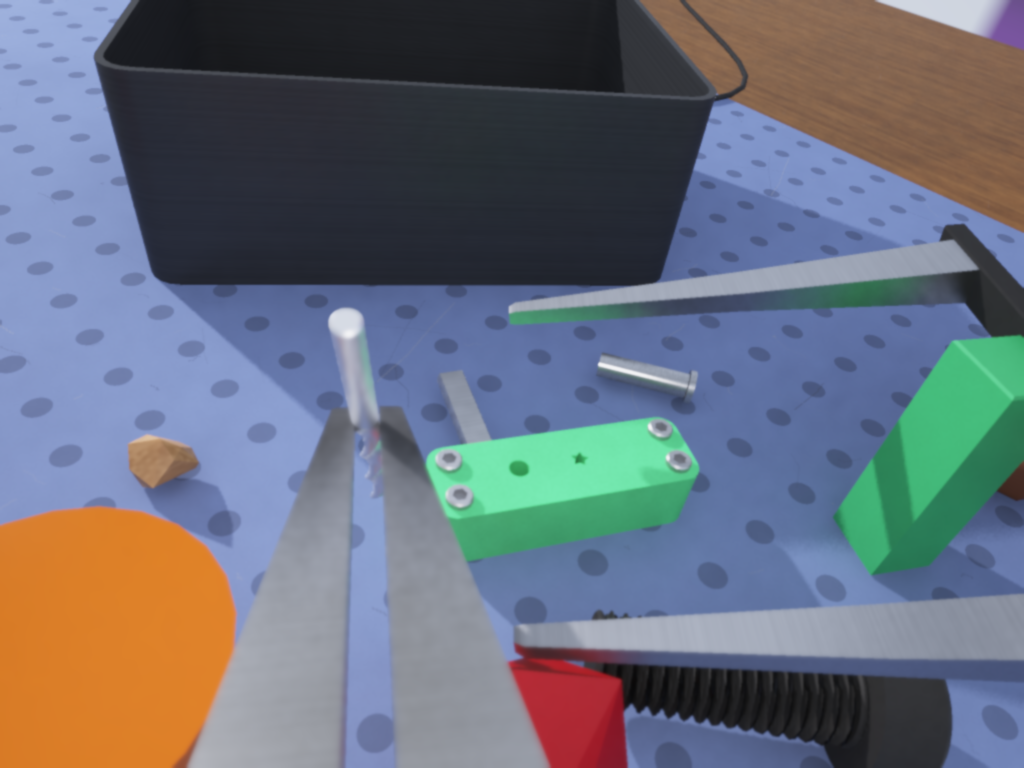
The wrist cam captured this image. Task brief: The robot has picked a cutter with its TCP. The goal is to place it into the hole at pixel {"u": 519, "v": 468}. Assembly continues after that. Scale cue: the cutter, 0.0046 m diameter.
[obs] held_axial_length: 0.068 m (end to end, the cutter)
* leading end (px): (379, 492)
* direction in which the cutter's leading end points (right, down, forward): [-0.09, 0.47, 0.88]
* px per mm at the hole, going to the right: 3.9
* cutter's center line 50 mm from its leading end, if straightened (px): (376, 308)
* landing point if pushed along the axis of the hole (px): (380, 533)

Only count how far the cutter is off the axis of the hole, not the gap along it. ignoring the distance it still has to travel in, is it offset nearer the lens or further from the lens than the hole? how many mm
nearer the lens, 23.2 mm

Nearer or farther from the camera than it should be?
nearer

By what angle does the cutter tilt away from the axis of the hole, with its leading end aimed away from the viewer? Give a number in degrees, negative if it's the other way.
19

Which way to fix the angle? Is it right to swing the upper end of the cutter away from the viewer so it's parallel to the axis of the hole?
yes
